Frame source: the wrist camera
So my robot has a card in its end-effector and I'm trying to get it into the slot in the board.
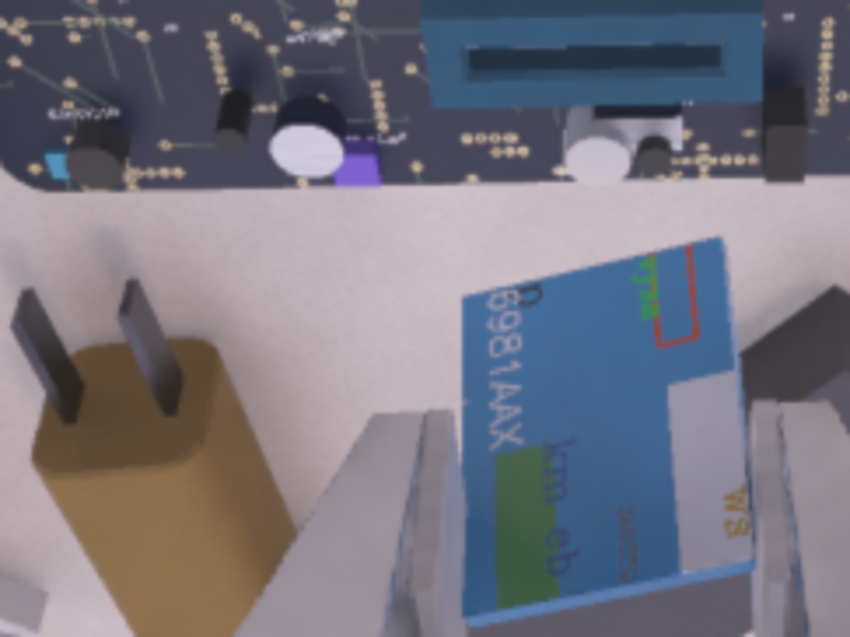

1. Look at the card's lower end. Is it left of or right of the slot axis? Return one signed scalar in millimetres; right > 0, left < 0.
0
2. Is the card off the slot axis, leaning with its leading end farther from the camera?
No
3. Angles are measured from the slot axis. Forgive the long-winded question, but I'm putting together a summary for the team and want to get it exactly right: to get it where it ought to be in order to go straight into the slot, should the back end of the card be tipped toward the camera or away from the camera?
Toward
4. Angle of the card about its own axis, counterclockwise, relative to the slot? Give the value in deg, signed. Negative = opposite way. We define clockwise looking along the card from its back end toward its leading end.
+16
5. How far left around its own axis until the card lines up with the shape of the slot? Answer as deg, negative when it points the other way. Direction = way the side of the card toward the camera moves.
-16
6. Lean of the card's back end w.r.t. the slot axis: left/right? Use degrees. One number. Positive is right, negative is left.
+3
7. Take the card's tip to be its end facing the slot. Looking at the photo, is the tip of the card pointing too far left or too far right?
It's pointing too far left.
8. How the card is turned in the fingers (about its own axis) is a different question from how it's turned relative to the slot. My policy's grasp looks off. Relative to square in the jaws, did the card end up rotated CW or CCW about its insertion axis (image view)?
CCW
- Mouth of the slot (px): (595, 62)
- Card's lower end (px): (593, 271)
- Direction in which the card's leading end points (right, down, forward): [-0.08, -0.82, 0.57]
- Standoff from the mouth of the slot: 29 mm
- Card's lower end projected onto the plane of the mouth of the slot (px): (596, 61)
